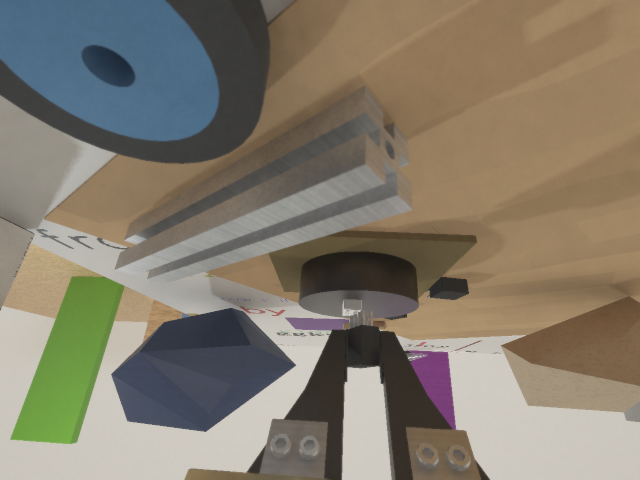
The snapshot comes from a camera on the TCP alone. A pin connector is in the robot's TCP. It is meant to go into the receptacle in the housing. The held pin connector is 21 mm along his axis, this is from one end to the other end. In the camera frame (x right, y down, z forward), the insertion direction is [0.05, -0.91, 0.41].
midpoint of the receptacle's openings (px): [351, 313]
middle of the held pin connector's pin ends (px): [361, 313]
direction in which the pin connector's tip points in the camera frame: [0.04, -0.90, 0.43]
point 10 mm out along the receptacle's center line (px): [351, 335]
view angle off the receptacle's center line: 77.9 degrees

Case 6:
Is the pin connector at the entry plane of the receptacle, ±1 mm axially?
no
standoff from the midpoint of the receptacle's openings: 0.31 cm
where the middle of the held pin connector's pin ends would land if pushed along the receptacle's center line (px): [360, 306]

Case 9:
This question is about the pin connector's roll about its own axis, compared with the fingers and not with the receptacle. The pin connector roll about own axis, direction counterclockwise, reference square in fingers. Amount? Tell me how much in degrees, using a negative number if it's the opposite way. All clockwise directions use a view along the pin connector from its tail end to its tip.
-26.8

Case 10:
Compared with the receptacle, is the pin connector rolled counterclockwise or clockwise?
clockwise

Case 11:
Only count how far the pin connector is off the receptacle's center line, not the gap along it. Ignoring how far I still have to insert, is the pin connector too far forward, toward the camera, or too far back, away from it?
It's too far forward.

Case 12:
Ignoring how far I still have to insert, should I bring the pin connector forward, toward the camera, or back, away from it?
I should bring it back.

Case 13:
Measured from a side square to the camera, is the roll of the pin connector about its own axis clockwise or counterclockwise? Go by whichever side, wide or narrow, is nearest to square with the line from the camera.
clockwise

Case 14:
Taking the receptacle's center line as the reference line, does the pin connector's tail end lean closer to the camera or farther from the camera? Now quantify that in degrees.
1.1 degrees closer

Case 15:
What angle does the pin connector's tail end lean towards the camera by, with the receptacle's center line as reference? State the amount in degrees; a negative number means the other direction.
1.1

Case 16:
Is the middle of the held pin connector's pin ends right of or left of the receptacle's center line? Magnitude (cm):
0.42 cm right

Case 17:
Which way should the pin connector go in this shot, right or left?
It should go left.
